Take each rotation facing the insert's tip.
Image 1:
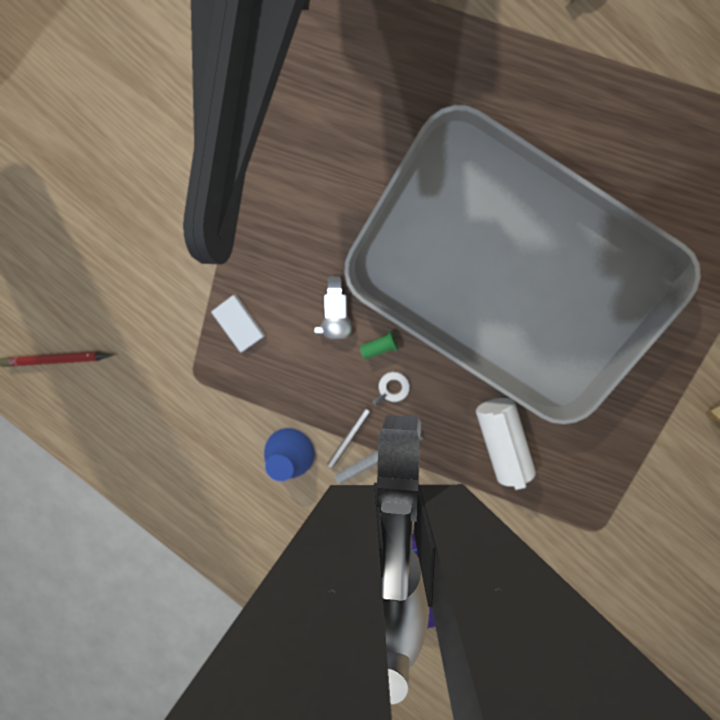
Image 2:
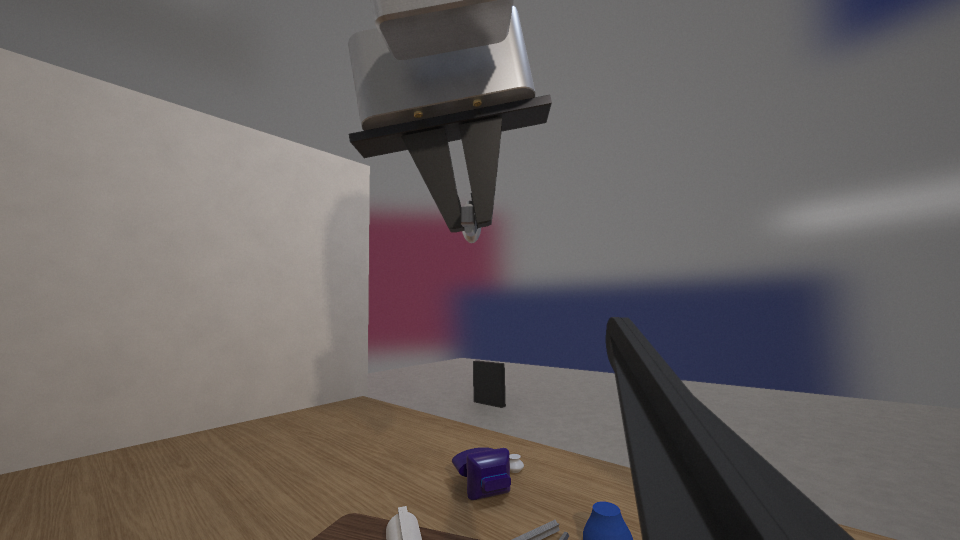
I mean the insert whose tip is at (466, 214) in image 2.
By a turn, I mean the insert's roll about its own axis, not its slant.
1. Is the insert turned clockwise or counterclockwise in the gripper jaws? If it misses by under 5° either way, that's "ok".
clockwise
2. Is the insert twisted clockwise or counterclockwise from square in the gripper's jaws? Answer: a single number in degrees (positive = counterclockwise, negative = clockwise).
-9.5
